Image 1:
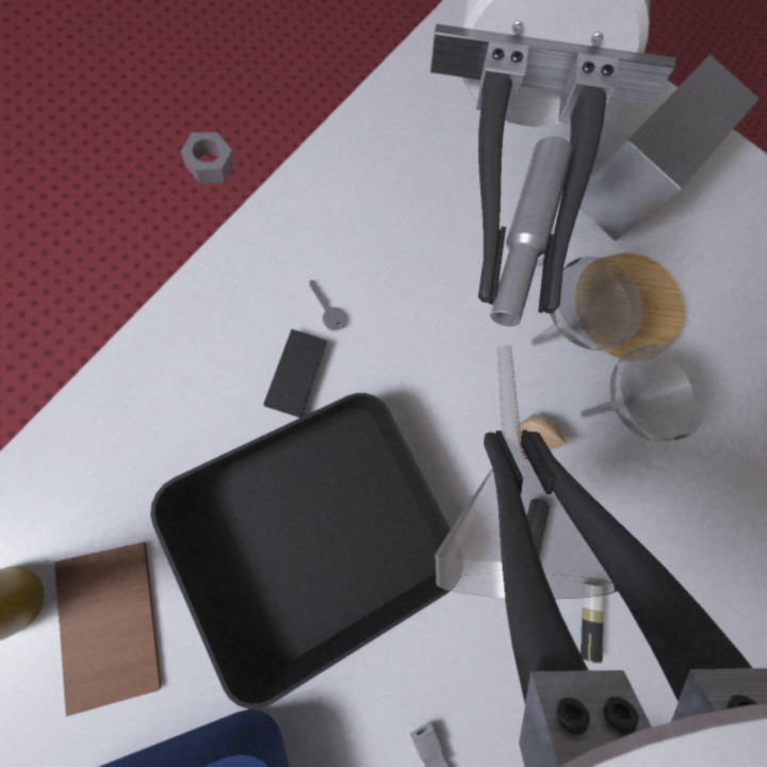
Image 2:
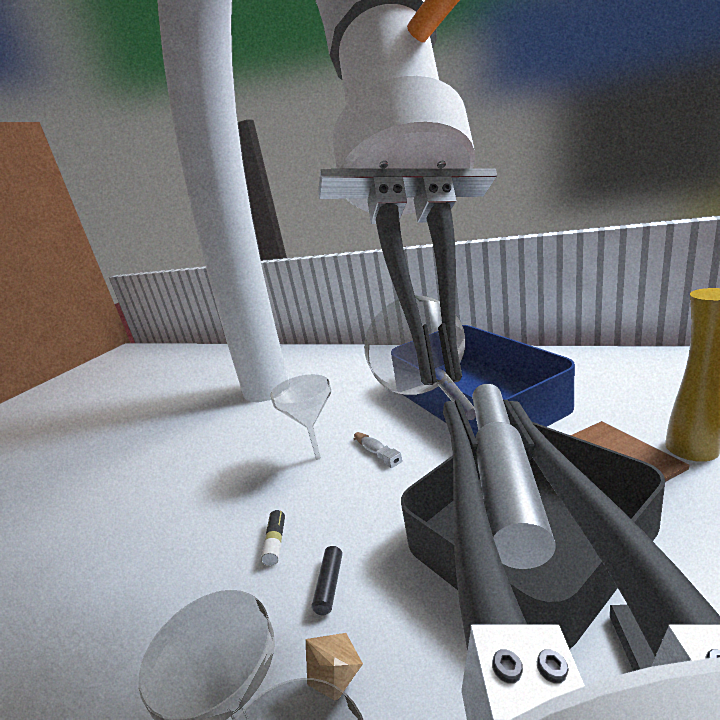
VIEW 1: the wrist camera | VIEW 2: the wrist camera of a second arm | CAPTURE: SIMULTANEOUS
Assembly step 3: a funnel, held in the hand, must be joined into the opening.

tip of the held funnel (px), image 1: (504, 347)
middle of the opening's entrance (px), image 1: (504, 319)
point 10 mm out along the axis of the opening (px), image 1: (498, 342)
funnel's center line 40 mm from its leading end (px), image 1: (512, 446)
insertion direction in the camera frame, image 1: [0.32, -0.91, 0.26]
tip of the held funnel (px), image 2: (471, 414)
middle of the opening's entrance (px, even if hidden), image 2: (486, 395)
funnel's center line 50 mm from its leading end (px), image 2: (433, 368)
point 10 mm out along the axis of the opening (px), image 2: (484, 384)
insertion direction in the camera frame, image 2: [-0.14, 0.41, -0.90]
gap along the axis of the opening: 5.4 mm
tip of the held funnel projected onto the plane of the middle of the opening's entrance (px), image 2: (472, 420)
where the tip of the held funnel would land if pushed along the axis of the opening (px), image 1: (507, 335)
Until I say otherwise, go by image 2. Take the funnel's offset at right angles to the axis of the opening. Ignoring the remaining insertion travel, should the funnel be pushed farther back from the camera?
No.
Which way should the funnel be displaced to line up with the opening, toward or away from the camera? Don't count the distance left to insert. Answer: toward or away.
toward
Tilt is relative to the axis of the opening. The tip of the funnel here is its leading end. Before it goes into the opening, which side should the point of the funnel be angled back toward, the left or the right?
It should be angled back toward the left.
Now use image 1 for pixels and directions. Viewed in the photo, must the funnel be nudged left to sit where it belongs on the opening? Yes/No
Yes
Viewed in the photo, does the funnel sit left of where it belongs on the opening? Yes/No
No
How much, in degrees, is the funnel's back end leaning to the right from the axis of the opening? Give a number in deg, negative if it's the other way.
19.0
